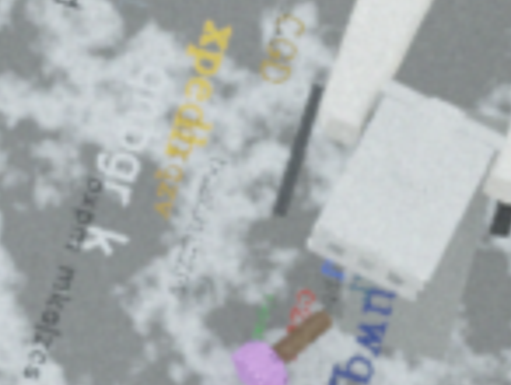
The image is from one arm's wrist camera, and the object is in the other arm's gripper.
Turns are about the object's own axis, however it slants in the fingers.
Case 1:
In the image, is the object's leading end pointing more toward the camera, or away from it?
toward

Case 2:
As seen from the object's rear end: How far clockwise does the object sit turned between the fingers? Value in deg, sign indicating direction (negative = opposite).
-10

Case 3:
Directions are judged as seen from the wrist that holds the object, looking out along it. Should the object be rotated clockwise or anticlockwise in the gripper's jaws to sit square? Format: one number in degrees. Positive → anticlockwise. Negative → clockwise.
-10
